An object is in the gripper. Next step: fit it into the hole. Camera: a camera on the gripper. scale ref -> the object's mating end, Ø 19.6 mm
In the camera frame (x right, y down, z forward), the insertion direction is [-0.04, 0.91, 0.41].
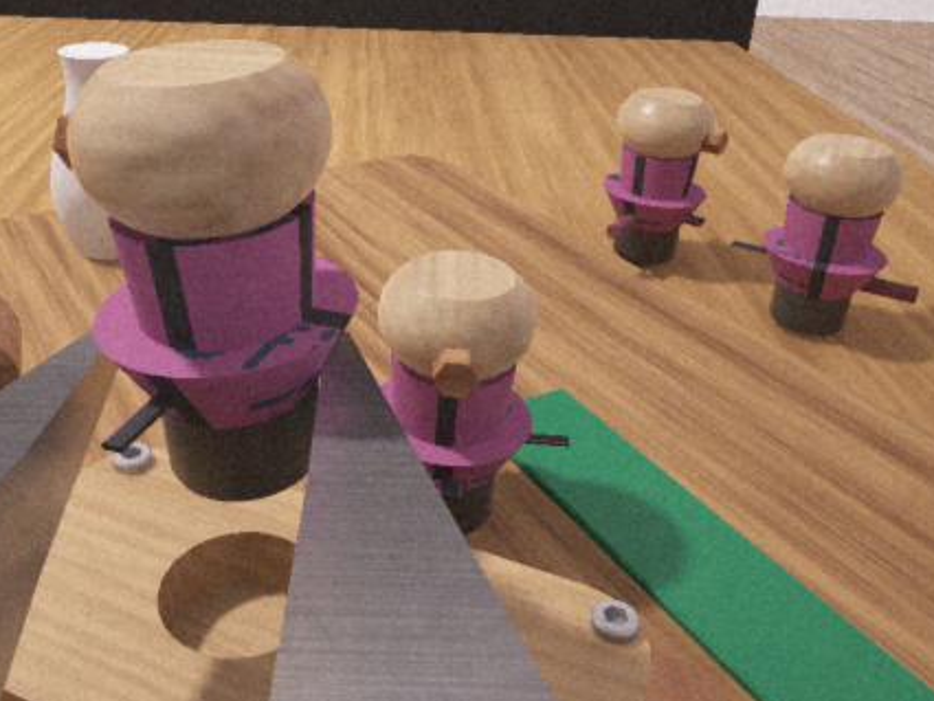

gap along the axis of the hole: 20.8 mm
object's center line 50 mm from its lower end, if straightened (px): (237, 69)
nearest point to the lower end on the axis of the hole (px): (237, 465)
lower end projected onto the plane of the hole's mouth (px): (251, 575)
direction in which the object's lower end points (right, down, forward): [0.05, 0.90, 0.42]
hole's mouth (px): (241, 589)
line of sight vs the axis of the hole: 45°
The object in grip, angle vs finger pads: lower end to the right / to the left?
right
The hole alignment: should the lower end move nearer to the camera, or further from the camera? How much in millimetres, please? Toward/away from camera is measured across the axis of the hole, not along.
nearer, 2.4 mm
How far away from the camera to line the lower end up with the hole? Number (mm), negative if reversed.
-2.4
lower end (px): (248, 452)
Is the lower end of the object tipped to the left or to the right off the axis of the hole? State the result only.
right
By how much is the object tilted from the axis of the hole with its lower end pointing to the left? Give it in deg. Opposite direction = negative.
-5
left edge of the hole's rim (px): (157, 597)
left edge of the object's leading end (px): (175, 463)
